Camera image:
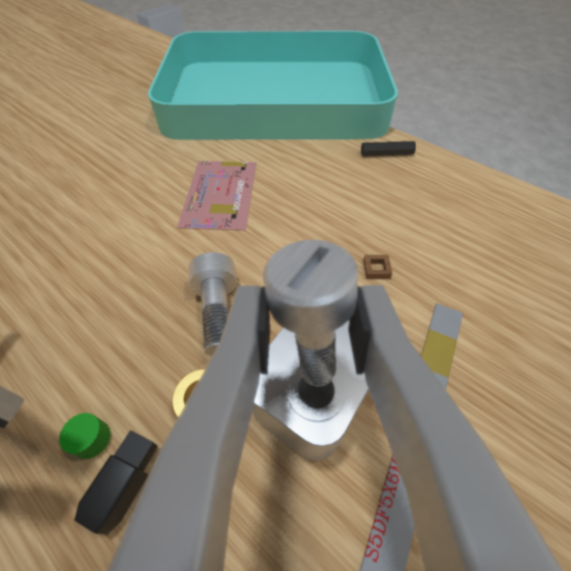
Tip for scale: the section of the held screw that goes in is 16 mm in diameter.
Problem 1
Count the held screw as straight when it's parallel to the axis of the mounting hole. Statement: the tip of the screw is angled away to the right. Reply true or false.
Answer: true

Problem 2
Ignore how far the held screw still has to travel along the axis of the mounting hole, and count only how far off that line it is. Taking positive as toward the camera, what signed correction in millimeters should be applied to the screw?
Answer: +3.3 mm

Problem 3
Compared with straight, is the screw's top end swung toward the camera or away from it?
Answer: The top end is swung away from the camera.

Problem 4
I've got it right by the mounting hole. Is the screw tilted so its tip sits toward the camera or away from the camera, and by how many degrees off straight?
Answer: Tip toward the camera, 7°
